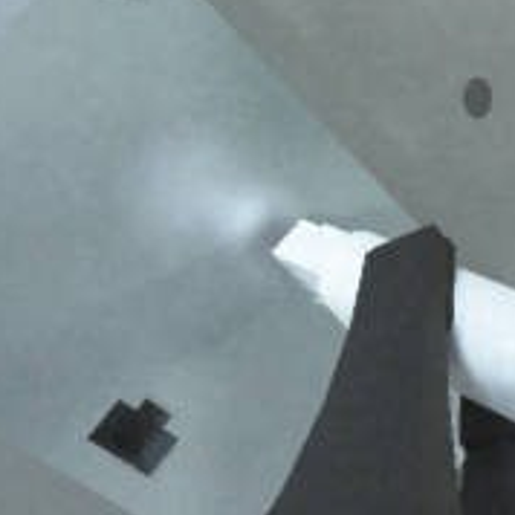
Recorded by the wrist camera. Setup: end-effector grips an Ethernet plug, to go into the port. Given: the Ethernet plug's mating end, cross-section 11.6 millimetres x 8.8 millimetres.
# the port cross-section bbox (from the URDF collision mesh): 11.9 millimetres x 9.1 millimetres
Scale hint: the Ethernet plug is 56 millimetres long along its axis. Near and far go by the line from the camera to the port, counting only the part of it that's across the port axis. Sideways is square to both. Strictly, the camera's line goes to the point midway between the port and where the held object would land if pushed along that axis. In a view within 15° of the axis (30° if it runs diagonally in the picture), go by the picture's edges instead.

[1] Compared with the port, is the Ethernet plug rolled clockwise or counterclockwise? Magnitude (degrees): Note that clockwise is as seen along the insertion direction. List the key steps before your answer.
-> Across its tip, its midline runs from x=288, y=282 to x=327, y=239
Matched to the port, that would run from x=290, y=284 to x=326, y=238
So it's rolled about 5° clockwise
Final answer: Clockwise, 5°
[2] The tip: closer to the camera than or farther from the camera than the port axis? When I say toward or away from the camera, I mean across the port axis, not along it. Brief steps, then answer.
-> Tip at x=308, y=261, port at x=134, y=438
Gap along the axis ≈ 4.2 mm
Pushed straight in, it lands at x=294, y=254
Its miss has a component of 18.9 px farther from the camera
Scale that way ≈ 5.89 px/mm
Offset = 18.9 / 5.89 = 3.2 mm
Final answer: Farther
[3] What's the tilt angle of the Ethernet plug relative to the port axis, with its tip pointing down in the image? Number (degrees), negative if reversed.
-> 1
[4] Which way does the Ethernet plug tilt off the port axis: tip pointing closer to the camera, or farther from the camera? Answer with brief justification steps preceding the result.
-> Tip at x=308, y=261
30 mm back along its center line: x=432, y=318
If it were straight, that would be at x=424, y=318
The difference has a component of 6.5 px farther from the camera
At about 6.05 px/mm, that's 6.5 / 6.05 = 1.1 mm
Its back end leans asin(1.1 / 30) = 2° that way, so its tip points closer to the camera
Final answer: Closer
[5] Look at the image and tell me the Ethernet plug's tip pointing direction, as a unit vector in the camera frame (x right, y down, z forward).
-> [-0.65, -0.27, 0.71]
